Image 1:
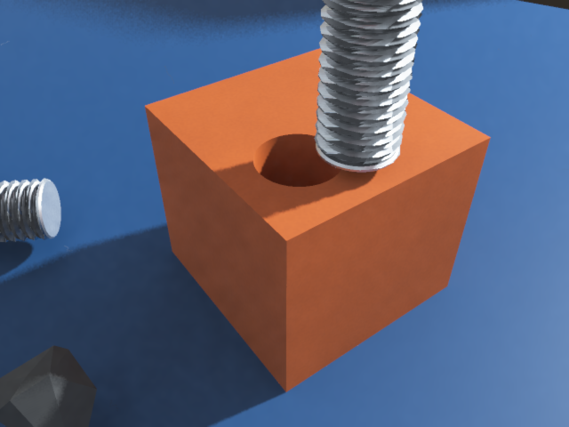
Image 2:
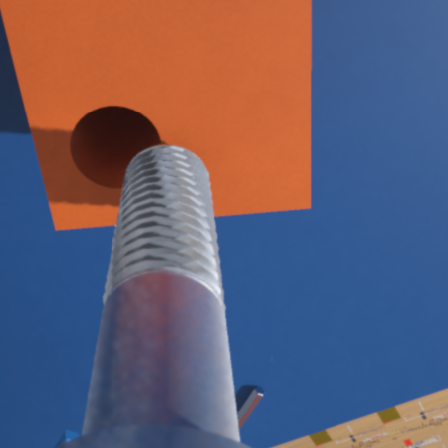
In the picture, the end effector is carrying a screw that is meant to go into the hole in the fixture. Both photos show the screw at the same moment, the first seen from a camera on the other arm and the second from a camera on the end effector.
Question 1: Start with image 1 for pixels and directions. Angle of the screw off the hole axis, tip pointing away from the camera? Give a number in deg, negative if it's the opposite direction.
0
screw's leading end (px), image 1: (356, 149)
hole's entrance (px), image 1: (298, 158)
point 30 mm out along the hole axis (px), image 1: (300, 36)
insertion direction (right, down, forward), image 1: [0.00, 0.75, 0.66]
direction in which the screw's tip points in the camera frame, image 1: [0.00, 0.75, 0.66]
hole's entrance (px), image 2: (115, 148)
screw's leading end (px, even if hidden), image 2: (166, 180)
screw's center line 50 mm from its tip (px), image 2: (162, 345)
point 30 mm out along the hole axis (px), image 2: (100, 221)
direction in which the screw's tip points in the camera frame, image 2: [0.04, -0.45, 0.89]
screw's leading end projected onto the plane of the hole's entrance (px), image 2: (166, 174)
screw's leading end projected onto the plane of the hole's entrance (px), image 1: (355, 159)
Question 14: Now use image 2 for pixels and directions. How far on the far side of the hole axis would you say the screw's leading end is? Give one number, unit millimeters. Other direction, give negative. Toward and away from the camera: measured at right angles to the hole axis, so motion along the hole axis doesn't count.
5
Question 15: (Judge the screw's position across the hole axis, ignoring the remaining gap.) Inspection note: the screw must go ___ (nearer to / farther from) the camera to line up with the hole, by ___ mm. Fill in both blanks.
Nearer to, 5 mm
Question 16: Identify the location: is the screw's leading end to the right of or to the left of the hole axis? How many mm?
right, 12 mm
